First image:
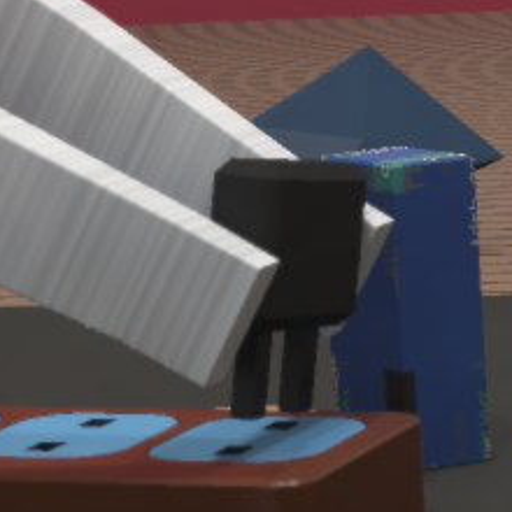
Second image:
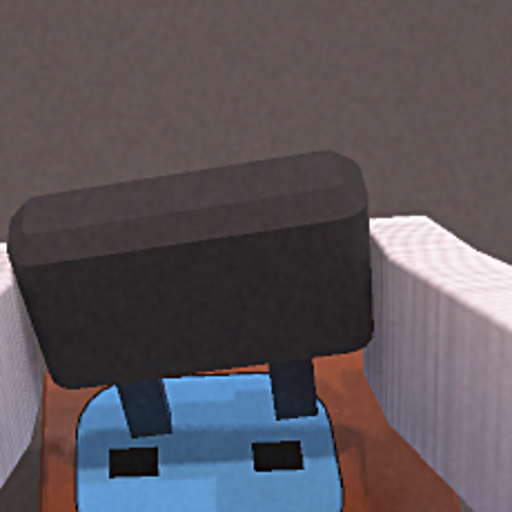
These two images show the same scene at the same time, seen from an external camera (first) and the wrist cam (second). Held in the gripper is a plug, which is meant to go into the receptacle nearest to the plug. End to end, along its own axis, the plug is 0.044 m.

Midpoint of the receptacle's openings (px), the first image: [258, 437]
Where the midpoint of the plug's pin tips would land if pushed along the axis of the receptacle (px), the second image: [222, 436]
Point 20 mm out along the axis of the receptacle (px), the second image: [205, 382]

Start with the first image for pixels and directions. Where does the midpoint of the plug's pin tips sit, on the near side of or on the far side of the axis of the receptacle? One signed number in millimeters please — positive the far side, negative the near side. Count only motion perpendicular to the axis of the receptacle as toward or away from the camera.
-4.3

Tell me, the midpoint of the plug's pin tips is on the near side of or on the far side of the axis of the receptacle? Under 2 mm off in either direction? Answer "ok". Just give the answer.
Near side
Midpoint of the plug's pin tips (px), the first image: [271, 415]
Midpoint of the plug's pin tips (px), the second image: [223, 419]
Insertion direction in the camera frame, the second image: [0.07, 0.67, 0.74]

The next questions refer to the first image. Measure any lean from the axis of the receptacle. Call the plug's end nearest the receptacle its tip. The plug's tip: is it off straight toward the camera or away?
Toward, by 5°.
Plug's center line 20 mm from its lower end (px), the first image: [281, 300]

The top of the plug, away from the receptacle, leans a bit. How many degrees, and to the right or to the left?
9° to the right
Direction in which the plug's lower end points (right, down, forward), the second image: [0.20, 0.73, 0.65]

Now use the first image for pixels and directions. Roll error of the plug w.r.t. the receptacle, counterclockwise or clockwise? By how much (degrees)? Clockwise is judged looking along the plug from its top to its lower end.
0 degrees
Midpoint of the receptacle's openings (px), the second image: [205, 459]
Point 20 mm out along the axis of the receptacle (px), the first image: [251, 325]
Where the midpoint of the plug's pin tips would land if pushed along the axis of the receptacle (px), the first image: [273, 441]
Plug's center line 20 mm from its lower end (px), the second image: [205, 327]
